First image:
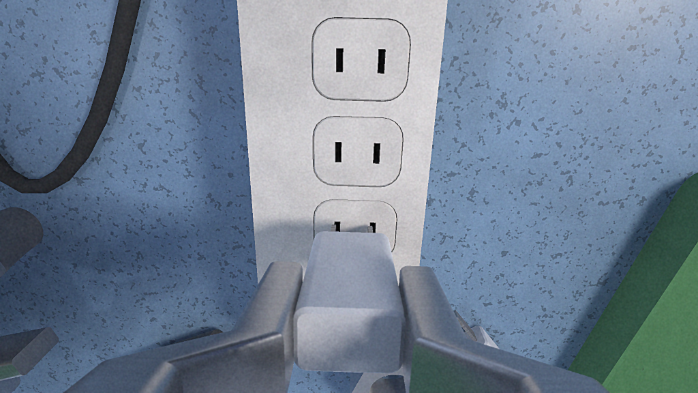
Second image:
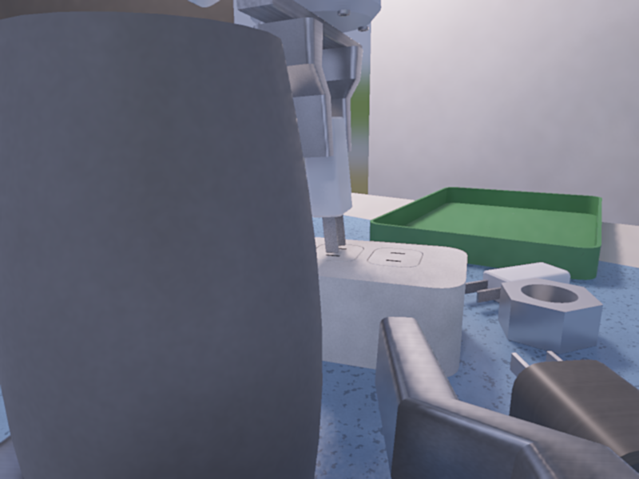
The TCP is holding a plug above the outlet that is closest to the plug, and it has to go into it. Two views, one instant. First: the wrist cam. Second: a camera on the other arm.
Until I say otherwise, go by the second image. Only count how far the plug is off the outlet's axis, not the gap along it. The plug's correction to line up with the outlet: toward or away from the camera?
Away
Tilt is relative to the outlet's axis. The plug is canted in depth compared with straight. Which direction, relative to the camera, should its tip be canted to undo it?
Away from the camera
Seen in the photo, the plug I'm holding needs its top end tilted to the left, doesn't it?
No
